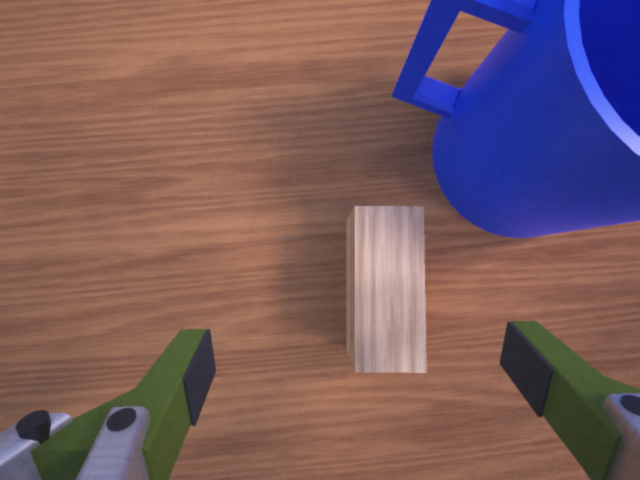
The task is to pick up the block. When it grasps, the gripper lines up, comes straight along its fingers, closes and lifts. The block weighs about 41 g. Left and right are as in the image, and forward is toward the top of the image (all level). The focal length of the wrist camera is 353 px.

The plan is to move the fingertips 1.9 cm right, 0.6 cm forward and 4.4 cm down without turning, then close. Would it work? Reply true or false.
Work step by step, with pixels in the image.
Open fingertips: (296, 308) and (491, 303)
Their height above the table: 3.6 cm
Way in: clear.
The fingers overlap it by 0.8 cm from their tips.
Width at the pads: 2.6 cm
Once gripped, the pads press on it head-on.
Weight: about 41 g
Center of mass: (380, 285)
The pads can hold that.
Answer: true

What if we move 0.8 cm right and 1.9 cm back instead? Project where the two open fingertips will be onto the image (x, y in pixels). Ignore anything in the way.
(243, 424) and (537, 416)
